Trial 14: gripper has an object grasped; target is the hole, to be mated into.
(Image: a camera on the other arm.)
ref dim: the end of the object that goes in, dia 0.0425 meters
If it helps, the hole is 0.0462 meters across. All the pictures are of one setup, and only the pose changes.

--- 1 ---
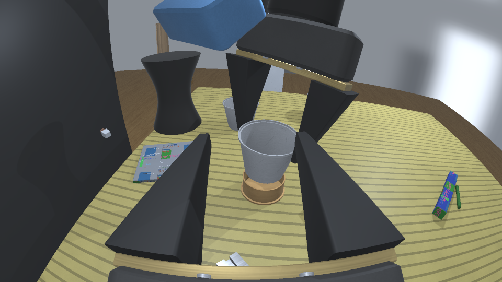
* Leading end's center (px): [264, 169]
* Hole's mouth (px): [264, 175]
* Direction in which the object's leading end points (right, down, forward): [-0.09, 0.81, 0.57]

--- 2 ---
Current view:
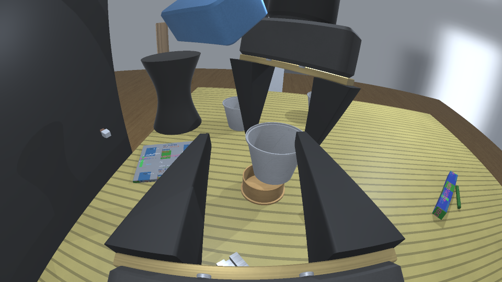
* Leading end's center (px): [273, 171]
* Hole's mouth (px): [264, 175]
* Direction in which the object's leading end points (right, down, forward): [-0.04, 0.85, 0.52]

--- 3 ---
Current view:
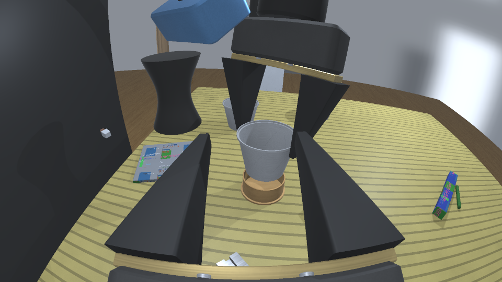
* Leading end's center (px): [264, 168]
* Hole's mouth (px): [264, 175]
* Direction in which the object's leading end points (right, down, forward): [-0.04, 0.85, 0.52]

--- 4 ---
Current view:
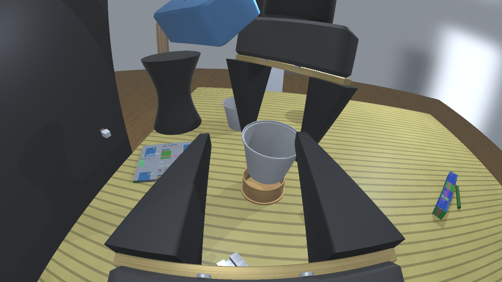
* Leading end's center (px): [266, 169]
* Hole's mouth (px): [264, 175]
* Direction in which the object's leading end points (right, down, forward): [-0.11, 0.79, 0.60]

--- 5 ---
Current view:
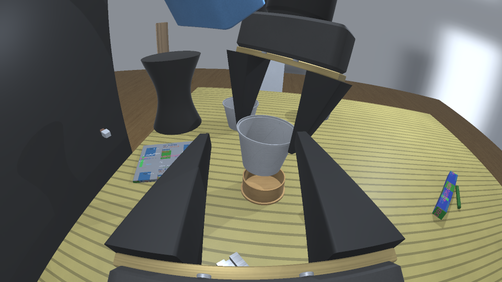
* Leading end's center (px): [261, 163]
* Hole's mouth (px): [264, 175]
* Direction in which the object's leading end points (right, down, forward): [-0.11, 0.85, 0.52]

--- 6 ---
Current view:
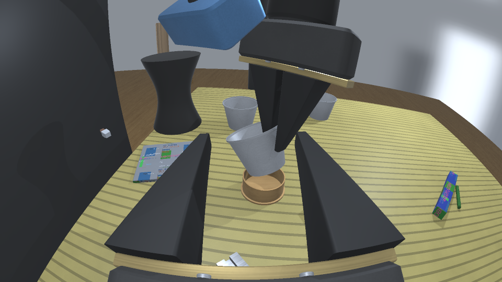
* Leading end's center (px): [266, 166]
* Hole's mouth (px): [264, 175]
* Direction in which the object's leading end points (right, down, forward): [0.33, 0.91, 0.25]

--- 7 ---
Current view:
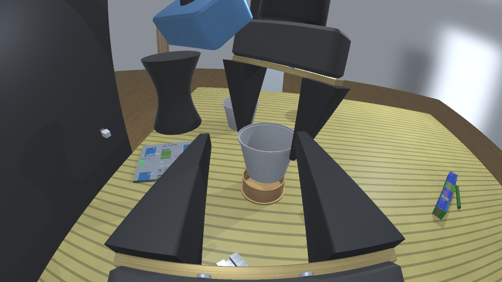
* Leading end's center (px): [266, 171]
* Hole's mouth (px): [264, 175]
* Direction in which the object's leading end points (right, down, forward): [-0.02, 0.87, 0.50]

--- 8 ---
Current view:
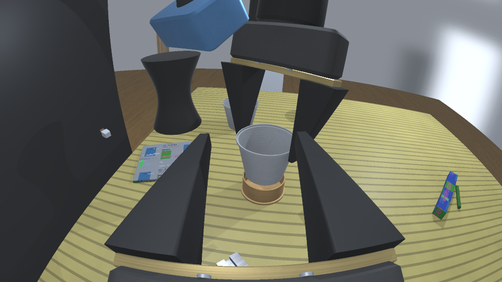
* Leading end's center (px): [264, 172]
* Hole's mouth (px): [264, 175]
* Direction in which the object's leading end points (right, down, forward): [-0.04, 0.86, 0.52]
